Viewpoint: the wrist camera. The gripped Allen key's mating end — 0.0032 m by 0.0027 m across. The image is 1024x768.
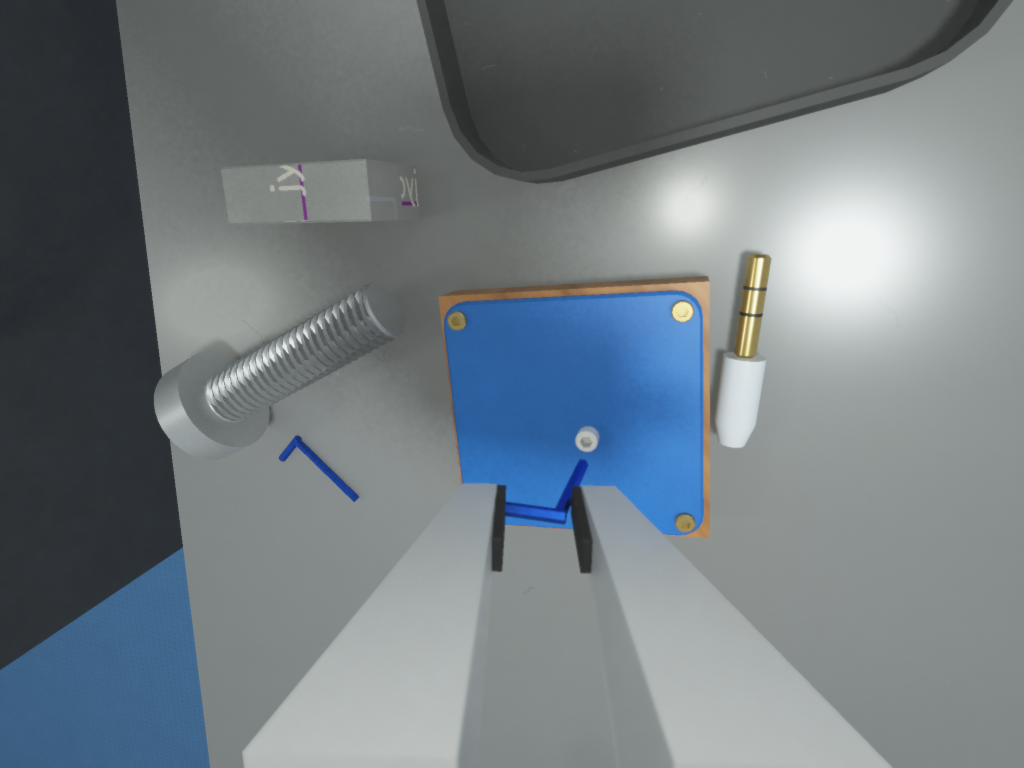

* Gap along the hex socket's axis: 22.1 mm
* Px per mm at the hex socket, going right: 3.3
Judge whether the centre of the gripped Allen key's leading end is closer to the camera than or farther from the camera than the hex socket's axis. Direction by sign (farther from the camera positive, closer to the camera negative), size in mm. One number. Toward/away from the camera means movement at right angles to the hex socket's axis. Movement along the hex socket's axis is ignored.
-3.2
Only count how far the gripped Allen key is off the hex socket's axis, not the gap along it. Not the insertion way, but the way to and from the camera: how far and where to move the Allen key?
3.2 mm farther from the camera
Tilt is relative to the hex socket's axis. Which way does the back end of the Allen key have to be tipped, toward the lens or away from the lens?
Away from the lens
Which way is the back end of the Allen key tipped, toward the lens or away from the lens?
Toward the lens
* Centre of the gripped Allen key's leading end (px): (582, 464)
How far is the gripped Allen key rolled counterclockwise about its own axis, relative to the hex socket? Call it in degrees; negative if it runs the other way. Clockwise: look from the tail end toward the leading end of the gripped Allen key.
-6
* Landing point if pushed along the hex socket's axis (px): (594, 435)
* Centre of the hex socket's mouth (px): (586, 442)
